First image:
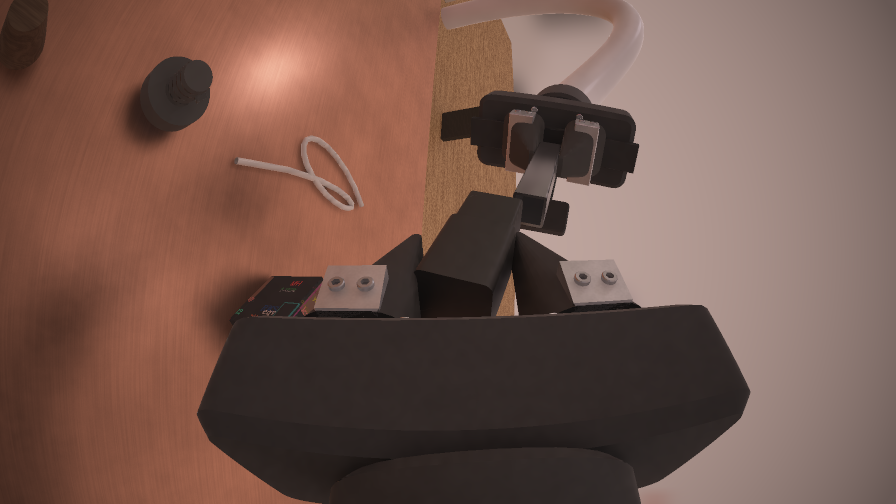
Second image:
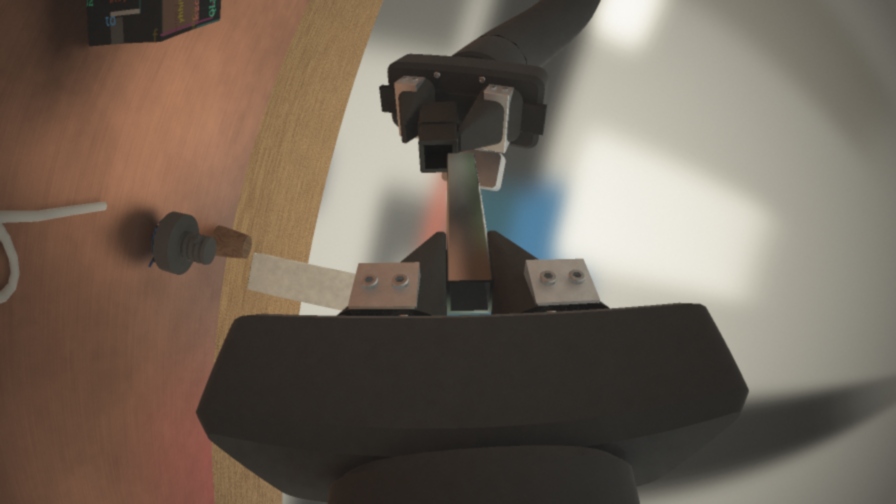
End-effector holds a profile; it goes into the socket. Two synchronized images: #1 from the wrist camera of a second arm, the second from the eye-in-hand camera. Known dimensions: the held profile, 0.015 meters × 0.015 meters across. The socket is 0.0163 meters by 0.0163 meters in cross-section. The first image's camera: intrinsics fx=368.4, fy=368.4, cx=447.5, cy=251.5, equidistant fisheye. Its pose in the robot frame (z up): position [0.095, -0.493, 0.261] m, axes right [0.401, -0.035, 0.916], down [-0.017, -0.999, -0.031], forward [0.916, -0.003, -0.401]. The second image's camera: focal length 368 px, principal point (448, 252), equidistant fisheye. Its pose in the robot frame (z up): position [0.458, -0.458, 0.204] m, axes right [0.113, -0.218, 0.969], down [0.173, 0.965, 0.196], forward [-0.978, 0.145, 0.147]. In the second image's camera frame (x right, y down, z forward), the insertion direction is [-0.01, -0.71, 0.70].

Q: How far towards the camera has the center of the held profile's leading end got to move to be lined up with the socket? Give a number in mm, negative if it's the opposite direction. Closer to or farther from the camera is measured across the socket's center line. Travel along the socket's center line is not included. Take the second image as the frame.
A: -0.6

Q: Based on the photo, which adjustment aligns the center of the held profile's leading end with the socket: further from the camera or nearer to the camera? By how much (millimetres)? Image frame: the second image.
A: 0.6 mm further

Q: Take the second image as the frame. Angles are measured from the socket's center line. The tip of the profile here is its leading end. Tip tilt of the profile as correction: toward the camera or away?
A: As correction, the tip should be tilted 8° toward the camera.

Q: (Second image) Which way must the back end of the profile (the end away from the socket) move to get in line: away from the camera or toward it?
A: Away from the camera
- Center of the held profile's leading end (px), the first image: (528, 210)
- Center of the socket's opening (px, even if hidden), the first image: (494, 216)
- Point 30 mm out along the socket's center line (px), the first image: (510, 184)
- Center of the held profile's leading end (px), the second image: (460, 165)
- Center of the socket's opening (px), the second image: (438, 156)
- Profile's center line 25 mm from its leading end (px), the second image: (462, 186)
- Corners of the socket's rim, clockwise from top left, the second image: (423, 145), (452, 144), (452, 168), (425, 169)
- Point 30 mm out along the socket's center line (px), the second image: (437, 186)
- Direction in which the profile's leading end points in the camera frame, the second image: [0.00, -0.61, 0.79]
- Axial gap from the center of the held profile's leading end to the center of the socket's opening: 11.1 mm
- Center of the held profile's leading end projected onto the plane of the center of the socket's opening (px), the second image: (460, 155)
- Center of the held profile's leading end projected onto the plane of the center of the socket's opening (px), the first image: (523, 223)
